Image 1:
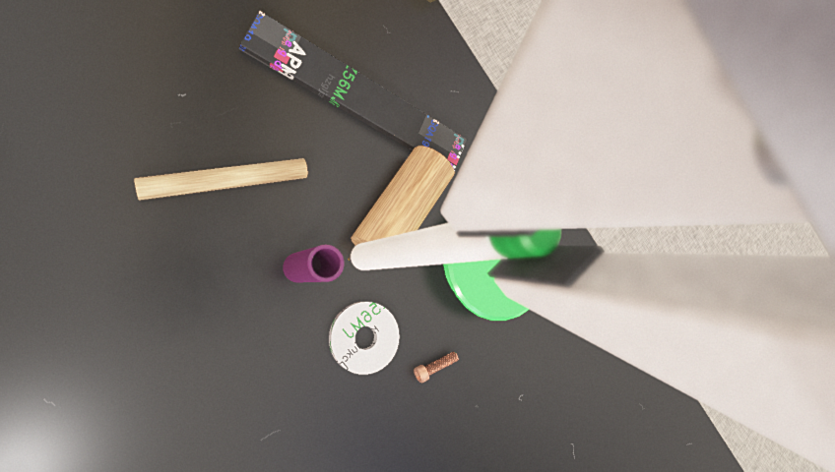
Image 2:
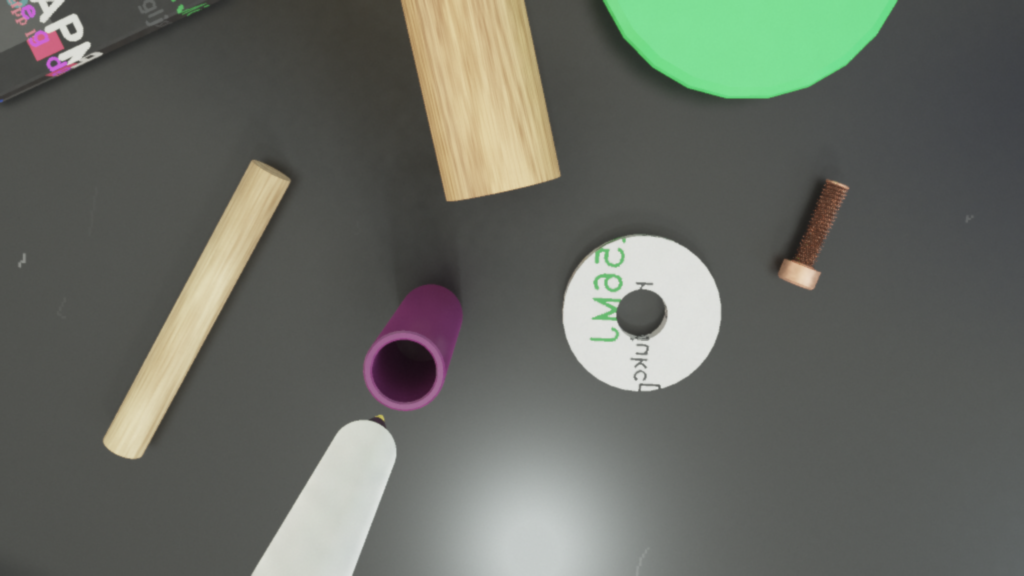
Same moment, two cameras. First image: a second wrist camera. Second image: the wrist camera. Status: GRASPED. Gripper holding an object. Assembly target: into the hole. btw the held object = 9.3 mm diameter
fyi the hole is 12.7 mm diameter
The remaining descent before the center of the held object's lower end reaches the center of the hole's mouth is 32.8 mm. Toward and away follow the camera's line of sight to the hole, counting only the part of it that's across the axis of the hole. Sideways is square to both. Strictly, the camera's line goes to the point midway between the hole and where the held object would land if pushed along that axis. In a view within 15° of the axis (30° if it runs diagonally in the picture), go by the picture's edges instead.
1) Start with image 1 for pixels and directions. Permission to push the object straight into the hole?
Yes. It's lined up and straight, so push it straight in.
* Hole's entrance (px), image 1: (326, 263)
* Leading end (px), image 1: (349, 258)
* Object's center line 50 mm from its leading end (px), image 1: (400, 250)
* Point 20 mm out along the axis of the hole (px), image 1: (339, 261)
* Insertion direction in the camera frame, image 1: [-0.40, 0.08, 0.91]
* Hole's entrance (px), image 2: (404, 371)
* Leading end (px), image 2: (380, 417)
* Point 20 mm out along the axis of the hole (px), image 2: (390, 399)
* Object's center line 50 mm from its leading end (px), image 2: (317, 547)
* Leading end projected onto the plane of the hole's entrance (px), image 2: (404, 369)
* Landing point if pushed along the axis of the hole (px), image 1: (327, 262)

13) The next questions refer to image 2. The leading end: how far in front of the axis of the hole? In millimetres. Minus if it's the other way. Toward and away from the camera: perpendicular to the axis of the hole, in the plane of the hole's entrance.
+0.4

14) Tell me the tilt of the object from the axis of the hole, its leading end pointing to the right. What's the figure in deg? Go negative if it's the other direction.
-0.1
